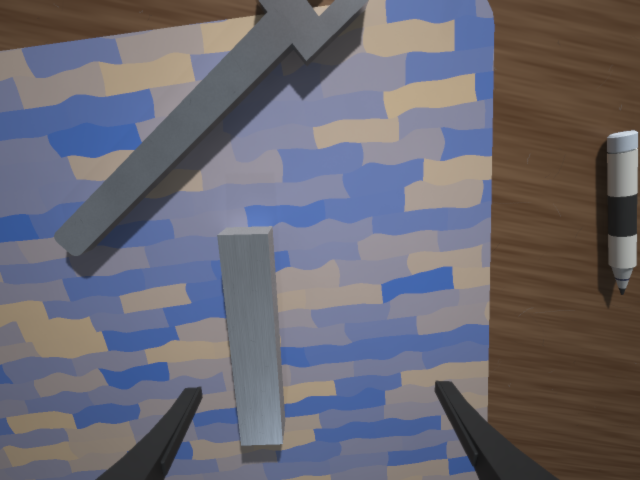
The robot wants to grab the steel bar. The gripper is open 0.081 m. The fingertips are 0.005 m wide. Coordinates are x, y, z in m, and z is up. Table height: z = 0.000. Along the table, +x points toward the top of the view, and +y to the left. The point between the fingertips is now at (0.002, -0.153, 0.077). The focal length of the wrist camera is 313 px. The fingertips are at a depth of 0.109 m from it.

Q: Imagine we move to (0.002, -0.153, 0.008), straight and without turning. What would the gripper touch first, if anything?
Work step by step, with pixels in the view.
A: Path of the gripper's tip: (319, 388) to (317, 300)
Height above the table: 0.077 m to 0.008 m
After 0.059 m, a finger hits the steel bar at (239, 313).
Answer: The steel bar
